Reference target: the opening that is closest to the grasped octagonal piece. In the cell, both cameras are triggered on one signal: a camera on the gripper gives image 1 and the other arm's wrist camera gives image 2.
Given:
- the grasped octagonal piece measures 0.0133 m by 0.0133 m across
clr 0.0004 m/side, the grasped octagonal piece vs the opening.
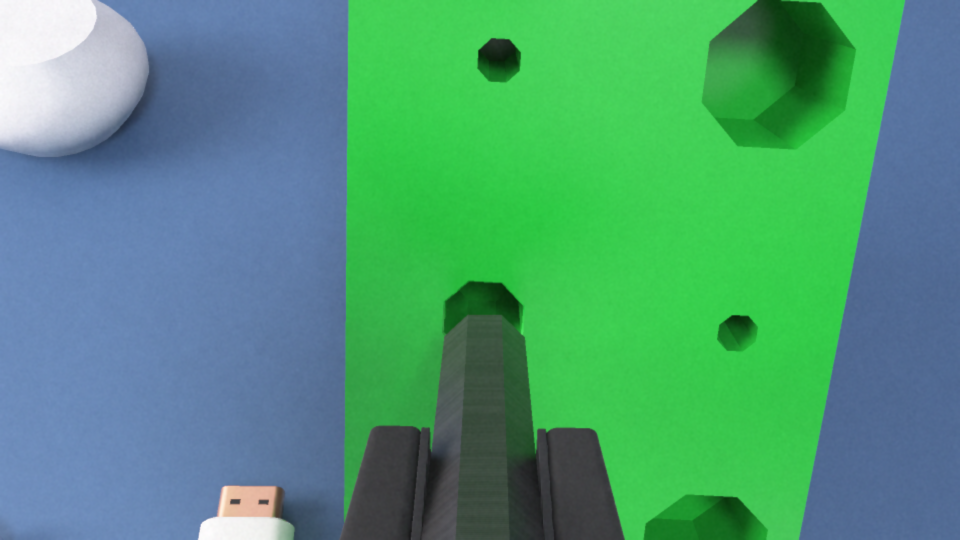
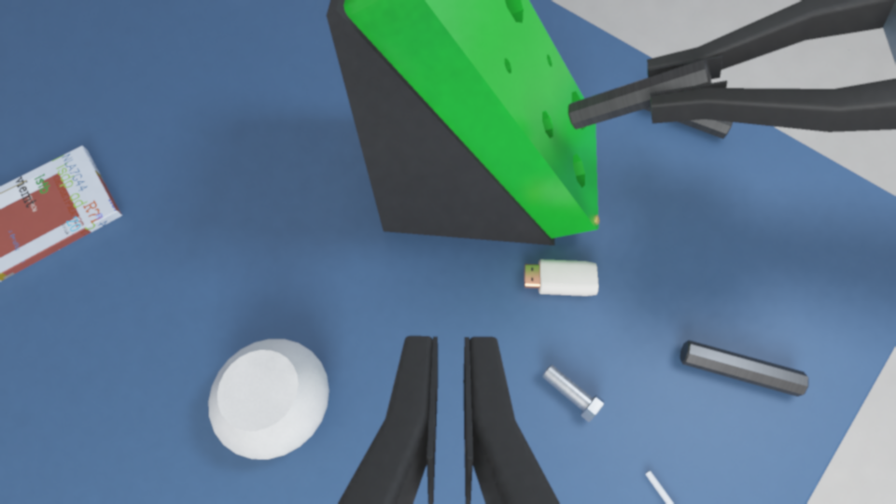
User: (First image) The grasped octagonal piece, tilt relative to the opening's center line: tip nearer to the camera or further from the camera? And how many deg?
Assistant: 1° further

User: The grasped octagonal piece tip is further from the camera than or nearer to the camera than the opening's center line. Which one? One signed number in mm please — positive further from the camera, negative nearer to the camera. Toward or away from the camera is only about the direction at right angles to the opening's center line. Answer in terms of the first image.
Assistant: 0.0
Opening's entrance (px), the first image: (483,319)
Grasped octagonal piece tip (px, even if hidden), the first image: (484,350)
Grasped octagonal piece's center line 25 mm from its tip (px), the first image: (483,421)
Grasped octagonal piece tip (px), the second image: (572,116)
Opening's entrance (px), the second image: (548,124)
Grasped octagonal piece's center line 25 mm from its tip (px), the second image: (621,101)
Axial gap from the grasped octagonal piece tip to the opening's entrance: 13.4 mm
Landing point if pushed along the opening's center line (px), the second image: (548,124)
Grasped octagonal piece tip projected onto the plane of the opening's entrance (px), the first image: (484,319)

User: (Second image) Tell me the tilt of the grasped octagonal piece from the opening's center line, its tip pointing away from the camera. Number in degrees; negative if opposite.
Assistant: 0
